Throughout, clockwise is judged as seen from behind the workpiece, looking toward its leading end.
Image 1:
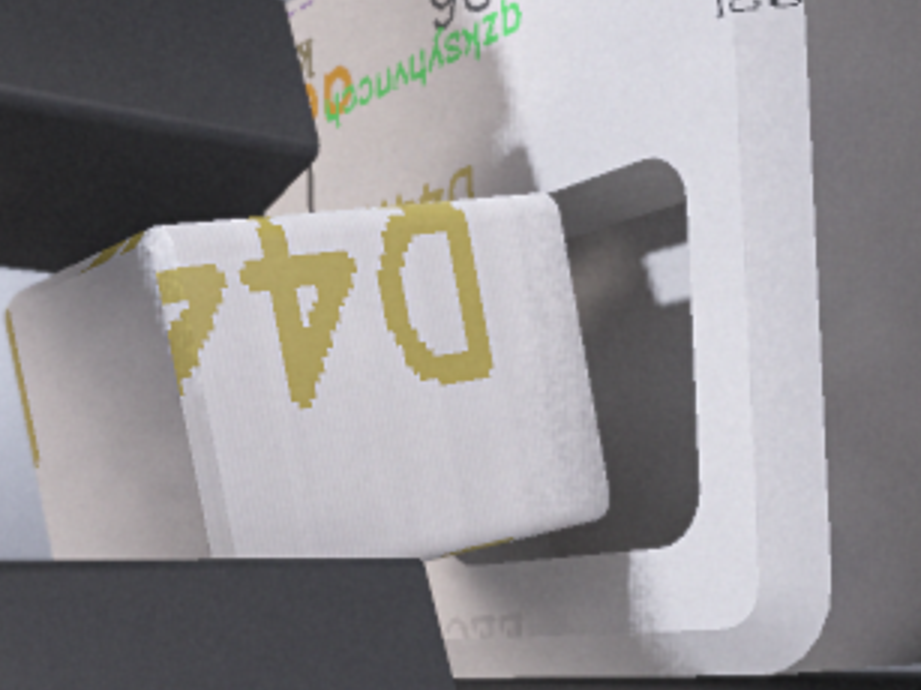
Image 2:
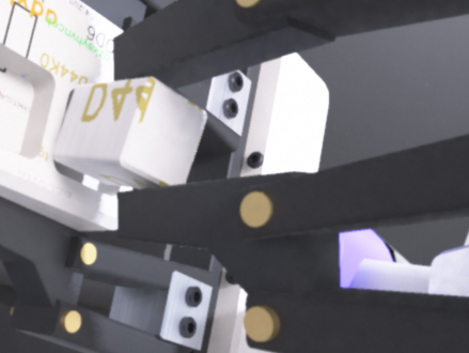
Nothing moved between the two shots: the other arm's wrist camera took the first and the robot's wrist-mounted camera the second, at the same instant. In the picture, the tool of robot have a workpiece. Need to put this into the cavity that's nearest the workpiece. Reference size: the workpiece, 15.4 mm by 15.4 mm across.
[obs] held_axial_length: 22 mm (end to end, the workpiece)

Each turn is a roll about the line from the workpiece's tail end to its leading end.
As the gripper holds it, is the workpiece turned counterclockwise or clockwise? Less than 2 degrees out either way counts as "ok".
Clockwise
